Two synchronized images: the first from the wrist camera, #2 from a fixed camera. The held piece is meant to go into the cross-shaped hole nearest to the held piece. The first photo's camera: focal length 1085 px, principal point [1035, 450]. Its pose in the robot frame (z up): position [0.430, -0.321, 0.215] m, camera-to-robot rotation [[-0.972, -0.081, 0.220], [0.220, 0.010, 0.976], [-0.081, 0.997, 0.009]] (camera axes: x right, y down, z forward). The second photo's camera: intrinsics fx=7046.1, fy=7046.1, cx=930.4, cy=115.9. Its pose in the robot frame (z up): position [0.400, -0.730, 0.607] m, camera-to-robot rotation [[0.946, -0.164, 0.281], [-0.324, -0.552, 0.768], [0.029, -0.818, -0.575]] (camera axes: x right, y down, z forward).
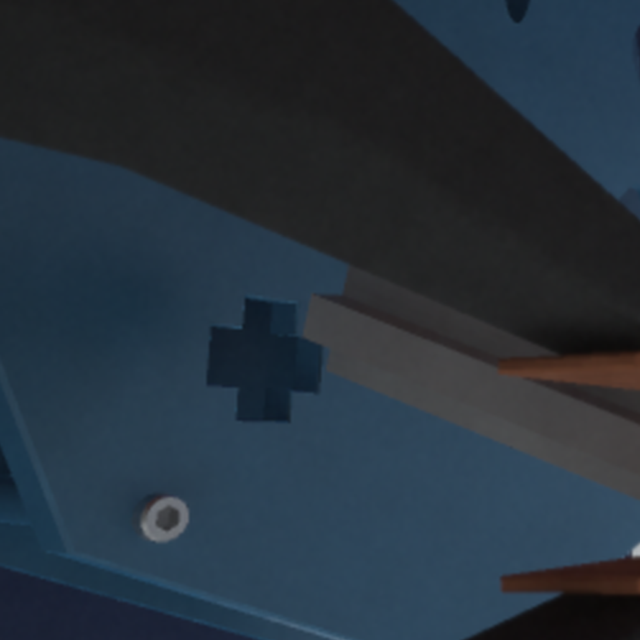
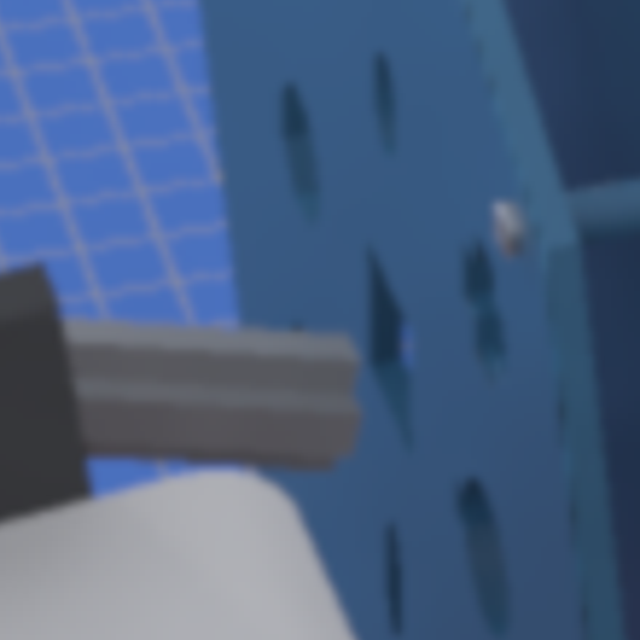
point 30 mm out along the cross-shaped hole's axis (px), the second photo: [170, 365]
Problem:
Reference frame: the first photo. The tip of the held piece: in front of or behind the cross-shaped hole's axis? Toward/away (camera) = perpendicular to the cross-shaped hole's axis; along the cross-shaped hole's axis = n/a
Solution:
in front
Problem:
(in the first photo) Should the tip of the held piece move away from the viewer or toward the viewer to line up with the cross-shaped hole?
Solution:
away
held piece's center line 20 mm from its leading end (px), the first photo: [510, 378]
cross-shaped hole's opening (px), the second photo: [483, 310]
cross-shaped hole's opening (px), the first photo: [268, 360]
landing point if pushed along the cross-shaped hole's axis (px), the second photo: [494, 376]
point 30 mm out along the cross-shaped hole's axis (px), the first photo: [496, 377]
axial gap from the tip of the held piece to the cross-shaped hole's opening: 14.8 mm
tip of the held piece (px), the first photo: [356, 316]
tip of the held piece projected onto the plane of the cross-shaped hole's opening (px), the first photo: [243, 309]
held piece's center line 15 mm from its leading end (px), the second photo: [186, 394]
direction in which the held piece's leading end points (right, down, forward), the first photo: [-0.92, -0.34, 0.19]
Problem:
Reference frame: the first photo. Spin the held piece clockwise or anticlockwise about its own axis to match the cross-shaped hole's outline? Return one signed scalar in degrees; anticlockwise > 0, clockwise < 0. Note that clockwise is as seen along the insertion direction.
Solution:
-6
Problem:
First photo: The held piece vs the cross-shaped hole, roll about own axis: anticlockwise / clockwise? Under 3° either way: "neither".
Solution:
anticlockwise
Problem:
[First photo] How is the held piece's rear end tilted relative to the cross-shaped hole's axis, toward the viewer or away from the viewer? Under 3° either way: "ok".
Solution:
ok
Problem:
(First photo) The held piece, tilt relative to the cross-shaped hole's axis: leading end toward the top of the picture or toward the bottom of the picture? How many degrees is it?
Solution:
16° up
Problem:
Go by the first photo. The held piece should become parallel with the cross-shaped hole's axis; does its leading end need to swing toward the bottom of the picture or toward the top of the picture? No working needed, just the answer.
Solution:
down
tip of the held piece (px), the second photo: [340, 403]
